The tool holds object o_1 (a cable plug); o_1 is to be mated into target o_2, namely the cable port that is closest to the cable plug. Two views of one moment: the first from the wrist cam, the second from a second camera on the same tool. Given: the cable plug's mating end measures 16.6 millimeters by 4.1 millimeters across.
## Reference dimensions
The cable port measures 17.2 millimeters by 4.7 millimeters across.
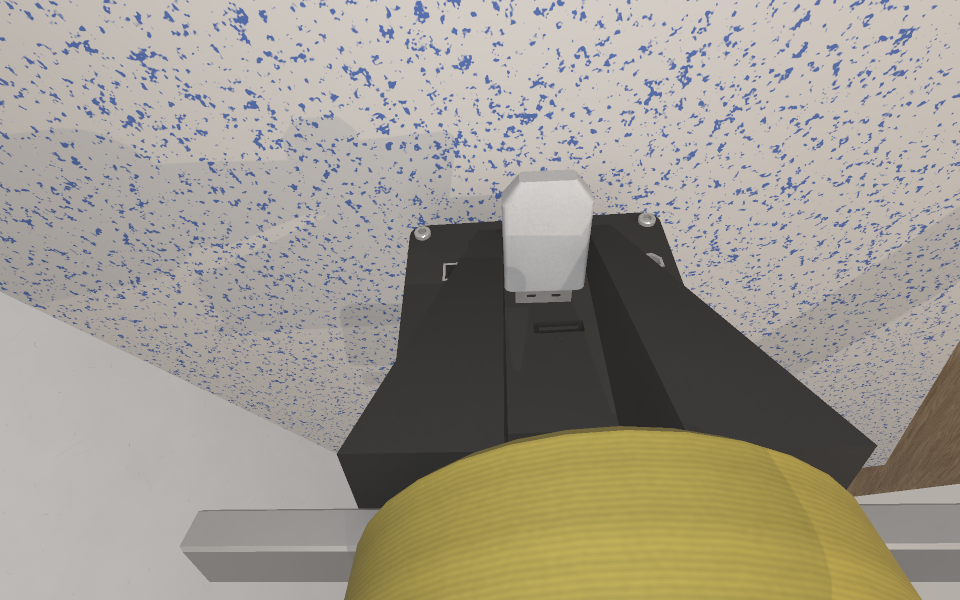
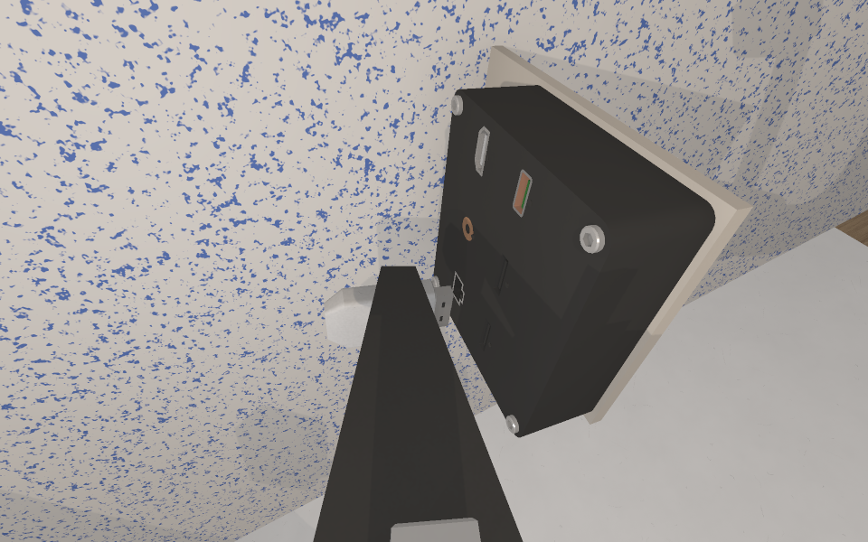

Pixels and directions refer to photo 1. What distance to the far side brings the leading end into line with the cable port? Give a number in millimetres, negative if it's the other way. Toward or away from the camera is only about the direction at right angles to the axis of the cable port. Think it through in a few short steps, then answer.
Photo 1: leading end at (542, 298), cable port at (558, 326)
Photo 2: leading end at (449, 306), cable port at (500, 275)
Let g be the gap along the axis, d the offset away from photo 1's camera, and s the offset to the right in photo 1
s ≈ -5.9 mm
In photo 1 it looks 8.1 mm out along the axis: 0.57 g + 0.82 d + 0.03 s = 8.1
In photo 2 it looks 19.5 mm out along the axis: 0.89 g + 0.24 d - 0.39 s = 19.5
Solving: g = 20.4 mm, d = -4.1 mm
=> 4.1
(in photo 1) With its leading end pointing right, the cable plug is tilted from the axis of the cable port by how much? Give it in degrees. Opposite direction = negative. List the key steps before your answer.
Leading end at (542, 298)
30 mm back along its center line: (546, 216)
If it were straight, that would be at (547, 225)
The difference has a component of 1.9 px left
At about 3.89 px/mm, that's 1.9 / 3.89 = 0.5 mm
Its rear end leans asin(0.5 / 30) = 1° that way, so its leading end points right
=> 1
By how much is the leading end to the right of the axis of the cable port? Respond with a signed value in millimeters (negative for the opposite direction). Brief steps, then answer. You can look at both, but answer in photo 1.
Leading end at (542, 298), cable port at (558, 326)
Gap along the axis ≈ 20.5 mm
Pushed straight in, it lands at (540, 335)
Its miss has a component of 17.3 px left
Scale that way ≈ 2.95 px/mm
Offset = 17.3 / 2.95 = 5.9 mm
=> -5.9
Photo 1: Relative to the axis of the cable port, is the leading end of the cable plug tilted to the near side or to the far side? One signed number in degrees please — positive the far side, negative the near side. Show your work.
If it were straight, the cable plug would be seen about 38° from end-on
It's seen about 46° from end-on
Its rear end leans 46 - 38 = 8° to the far side, so its leading end points to the near side
=> -8
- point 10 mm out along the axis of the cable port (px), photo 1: (560, 309)
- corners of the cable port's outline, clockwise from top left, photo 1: (533, 322), (582, 319), (584, 331), (534, 333)
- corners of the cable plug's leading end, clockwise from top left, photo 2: (450, 285), (454, 294), (448, 325), (445, 317)
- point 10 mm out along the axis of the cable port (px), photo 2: (475, 280)
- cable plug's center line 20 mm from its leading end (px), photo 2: (392, 313)
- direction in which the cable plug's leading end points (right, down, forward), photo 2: [0.96, -0.10, 0.24]
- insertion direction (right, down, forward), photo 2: [0.93, -0.19, 0.32]
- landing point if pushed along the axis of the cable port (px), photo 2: (501, 294)
